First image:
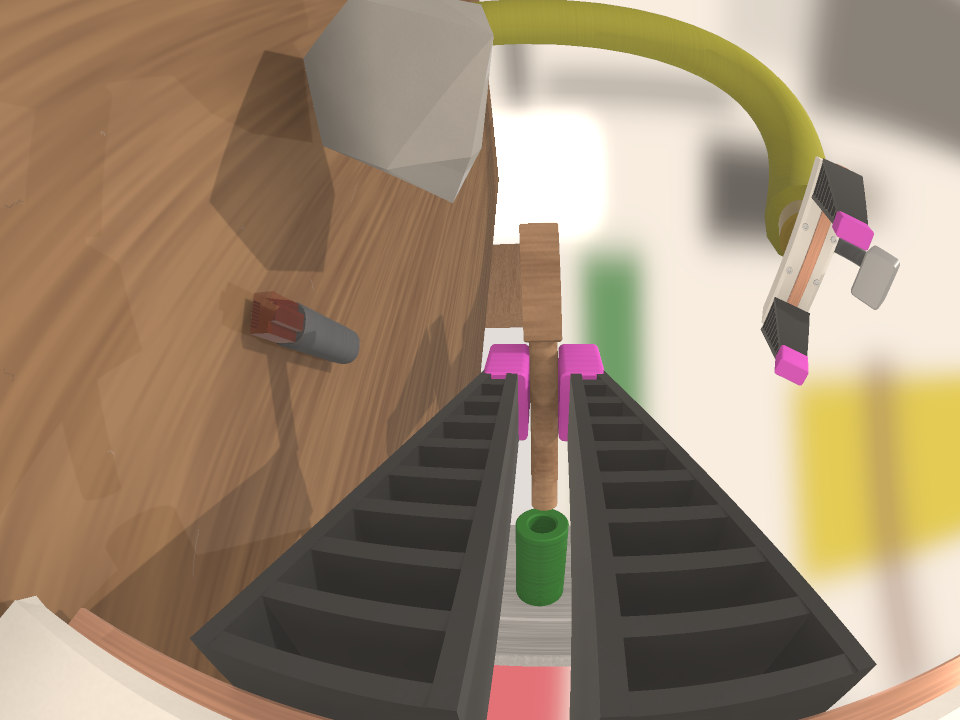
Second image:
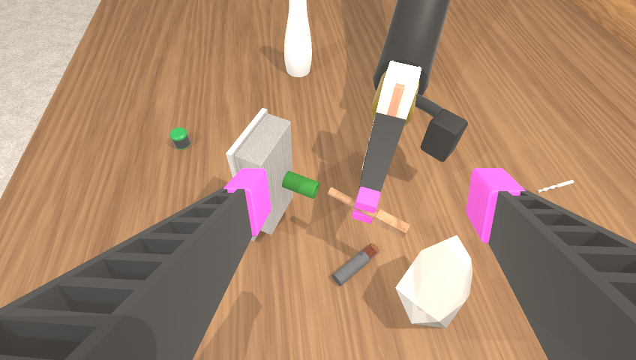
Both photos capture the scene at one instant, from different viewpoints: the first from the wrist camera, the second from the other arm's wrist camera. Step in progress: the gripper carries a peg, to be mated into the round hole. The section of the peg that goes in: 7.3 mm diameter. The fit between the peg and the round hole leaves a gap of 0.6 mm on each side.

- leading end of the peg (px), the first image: [544, 504]

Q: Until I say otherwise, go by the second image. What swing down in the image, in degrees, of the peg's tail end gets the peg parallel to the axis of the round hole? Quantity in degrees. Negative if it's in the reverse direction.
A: -7

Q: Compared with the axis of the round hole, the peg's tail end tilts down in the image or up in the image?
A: down
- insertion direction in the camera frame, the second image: [-0.92, -0.34, 0.19]

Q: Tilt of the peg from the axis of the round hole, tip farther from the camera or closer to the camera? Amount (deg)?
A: 4° farther

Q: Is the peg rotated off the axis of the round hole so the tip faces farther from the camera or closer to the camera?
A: farther
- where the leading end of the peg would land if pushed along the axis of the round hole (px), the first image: [543, 533]
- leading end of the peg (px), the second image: [329, 190]
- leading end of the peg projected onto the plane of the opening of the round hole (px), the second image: [318, 186]

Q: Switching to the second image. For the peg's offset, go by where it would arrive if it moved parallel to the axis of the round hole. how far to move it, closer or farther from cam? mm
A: closer, 2.3 mm
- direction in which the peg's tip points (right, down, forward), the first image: [0.05, 0.98, 0.18]
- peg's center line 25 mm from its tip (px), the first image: [544, 421]
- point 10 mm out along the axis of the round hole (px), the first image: [542, 497]
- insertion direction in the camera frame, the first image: [0.05, 0.95, 0.32]
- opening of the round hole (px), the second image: [316, 190]
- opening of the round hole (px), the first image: [542, 523]
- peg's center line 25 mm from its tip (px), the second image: [354, 203]
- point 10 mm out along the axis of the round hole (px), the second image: [326, 194]

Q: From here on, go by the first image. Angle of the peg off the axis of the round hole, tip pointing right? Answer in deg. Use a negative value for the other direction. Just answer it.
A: +1

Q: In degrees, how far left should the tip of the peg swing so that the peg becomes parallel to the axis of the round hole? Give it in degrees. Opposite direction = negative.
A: +1
